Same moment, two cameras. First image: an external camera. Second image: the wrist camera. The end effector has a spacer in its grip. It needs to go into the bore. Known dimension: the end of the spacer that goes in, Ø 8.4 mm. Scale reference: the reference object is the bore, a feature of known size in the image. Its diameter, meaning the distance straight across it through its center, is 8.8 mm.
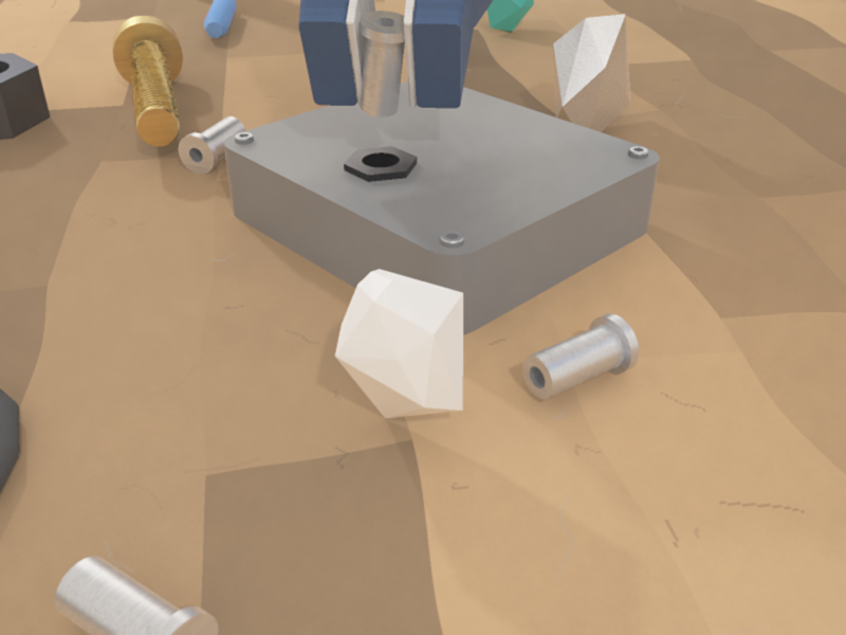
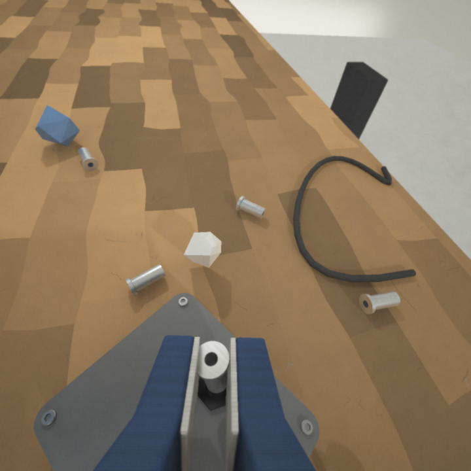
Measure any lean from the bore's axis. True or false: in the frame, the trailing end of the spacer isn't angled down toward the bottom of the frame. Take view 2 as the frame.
True

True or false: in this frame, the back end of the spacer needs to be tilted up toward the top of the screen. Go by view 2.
False

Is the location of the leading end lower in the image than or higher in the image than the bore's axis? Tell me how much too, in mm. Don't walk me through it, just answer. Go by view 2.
0.2 mm lower

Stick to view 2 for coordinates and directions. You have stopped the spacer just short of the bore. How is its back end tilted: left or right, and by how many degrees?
Left, 7°
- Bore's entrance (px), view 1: (380, 160)
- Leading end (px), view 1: (379, 107)
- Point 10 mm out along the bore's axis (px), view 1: (379, 118)
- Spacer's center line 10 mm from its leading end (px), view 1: (382, 65)
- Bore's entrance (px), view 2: (216, 385)
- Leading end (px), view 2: (217, 380)
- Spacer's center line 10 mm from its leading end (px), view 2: (214, 370)
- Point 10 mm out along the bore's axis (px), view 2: (216, 380)
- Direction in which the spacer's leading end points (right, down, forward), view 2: [0.04, 0.73, 0.68]
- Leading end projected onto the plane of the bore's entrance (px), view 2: (216, 385)
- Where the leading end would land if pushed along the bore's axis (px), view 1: (380, 159)
